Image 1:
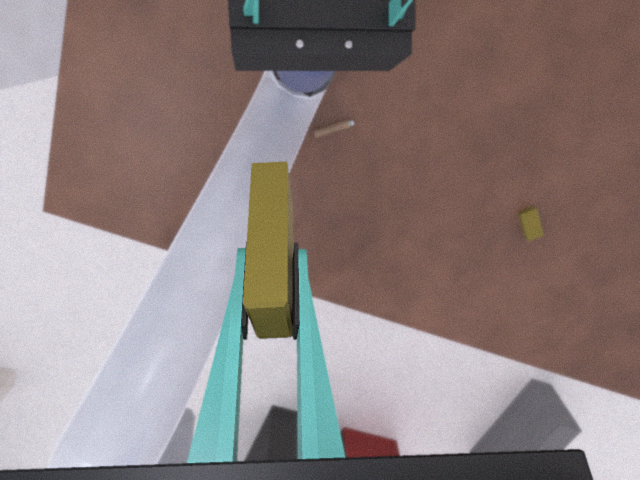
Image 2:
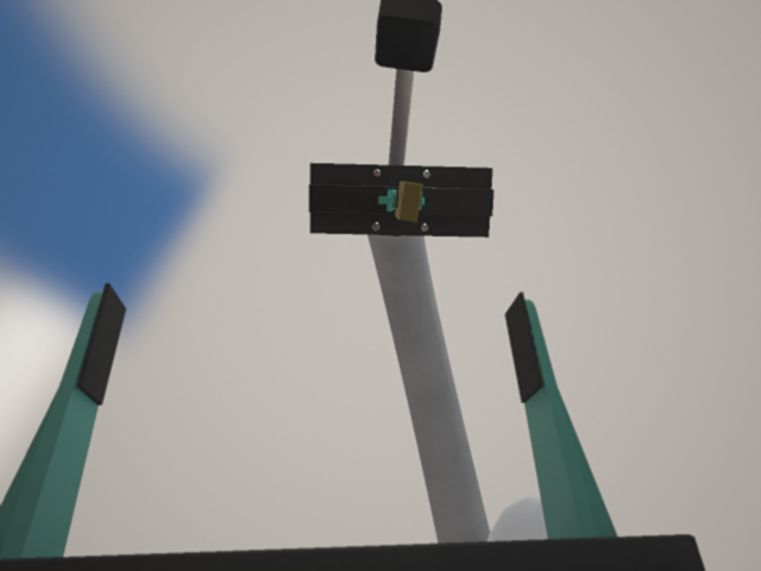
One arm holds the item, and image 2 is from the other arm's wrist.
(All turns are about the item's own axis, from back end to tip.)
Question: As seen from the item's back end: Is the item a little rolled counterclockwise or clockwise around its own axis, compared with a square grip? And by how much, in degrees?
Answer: counterclockwise, 7 degrees

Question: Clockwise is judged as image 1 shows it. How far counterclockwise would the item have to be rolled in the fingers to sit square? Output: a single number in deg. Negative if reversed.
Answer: -7

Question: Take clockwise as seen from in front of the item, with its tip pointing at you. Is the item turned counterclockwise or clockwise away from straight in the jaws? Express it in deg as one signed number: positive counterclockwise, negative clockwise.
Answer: -7

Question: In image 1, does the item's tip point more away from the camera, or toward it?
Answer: away
